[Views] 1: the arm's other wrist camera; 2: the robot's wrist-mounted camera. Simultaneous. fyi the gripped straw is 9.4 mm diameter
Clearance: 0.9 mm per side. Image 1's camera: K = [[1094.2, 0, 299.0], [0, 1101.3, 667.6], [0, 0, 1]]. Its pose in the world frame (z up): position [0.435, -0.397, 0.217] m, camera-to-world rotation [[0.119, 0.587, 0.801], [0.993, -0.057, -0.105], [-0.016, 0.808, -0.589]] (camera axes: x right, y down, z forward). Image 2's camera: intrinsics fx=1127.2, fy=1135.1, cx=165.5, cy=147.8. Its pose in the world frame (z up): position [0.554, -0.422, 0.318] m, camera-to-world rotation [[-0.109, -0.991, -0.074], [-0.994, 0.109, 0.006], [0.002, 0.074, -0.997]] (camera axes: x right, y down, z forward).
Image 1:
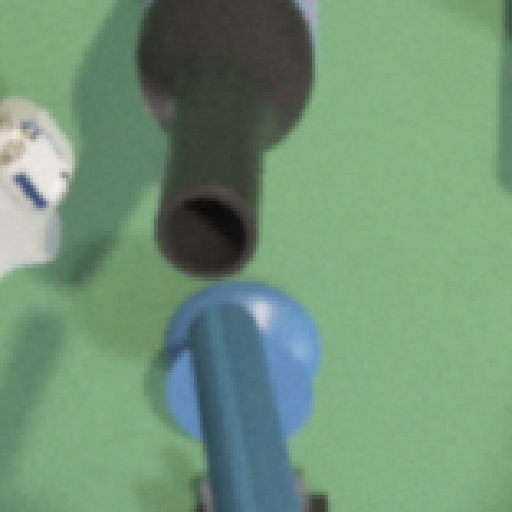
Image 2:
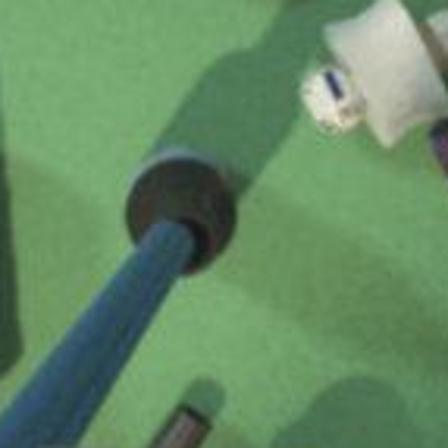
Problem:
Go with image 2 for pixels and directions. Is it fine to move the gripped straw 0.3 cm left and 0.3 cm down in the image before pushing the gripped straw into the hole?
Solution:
No. That move goes the wrong way. Tilt the gripped straw's rear end 10° right and 4° up in the image, pivoting on its tip. Move the gripped straw 0.3 cm right and 0.3 cm down in the image. Then push it straight in.
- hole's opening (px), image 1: (206, 236)
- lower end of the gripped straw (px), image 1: (224, 336)
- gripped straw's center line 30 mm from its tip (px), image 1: (253, 490)
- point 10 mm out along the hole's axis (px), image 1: (201, 281)
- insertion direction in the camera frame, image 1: [0.02, -0.81, 0.59]
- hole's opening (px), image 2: (184, 243)
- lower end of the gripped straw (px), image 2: (169, 244)
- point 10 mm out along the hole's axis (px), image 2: (185, 251)
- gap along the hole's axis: 1.8 cm
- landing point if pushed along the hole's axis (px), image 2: (169, 231)
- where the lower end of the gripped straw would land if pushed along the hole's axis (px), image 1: (231, 253)
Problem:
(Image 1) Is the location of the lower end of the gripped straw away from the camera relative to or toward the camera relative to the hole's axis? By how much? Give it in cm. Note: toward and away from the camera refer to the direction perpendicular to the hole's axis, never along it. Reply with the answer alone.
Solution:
away, 0.2 cm
